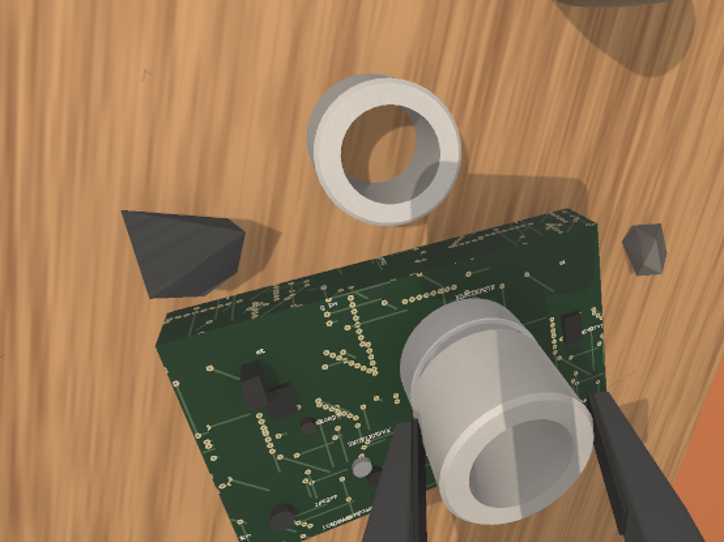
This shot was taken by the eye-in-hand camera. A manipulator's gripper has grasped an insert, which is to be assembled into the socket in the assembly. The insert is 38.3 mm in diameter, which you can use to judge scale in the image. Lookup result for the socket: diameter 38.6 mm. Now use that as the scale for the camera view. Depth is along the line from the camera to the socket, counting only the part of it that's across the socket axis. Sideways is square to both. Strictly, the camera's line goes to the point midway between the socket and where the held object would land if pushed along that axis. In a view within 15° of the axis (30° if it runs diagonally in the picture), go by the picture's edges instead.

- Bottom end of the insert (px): (483, 390)
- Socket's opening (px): (480, 382)
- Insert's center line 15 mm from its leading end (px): (504, 430)
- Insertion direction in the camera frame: [-0.37, -0.31, 0.87]
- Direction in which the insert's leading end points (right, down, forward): [-0.36, -0.41, 0.84]
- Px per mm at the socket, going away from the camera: 2.7
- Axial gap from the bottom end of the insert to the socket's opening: 0.0147 m
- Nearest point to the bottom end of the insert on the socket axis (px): (499, 411)

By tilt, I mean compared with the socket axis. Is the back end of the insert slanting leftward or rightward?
It slants leftward.

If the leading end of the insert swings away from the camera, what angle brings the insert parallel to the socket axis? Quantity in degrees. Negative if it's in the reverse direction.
4.9

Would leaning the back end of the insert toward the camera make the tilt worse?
No

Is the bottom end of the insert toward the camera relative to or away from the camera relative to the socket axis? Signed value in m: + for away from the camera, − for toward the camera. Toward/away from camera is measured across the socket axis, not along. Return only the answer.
-0.0090

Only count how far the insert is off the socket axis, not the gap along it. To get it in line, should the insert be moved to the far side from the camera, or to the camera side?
To the far side from the camera, 9.0 mm.
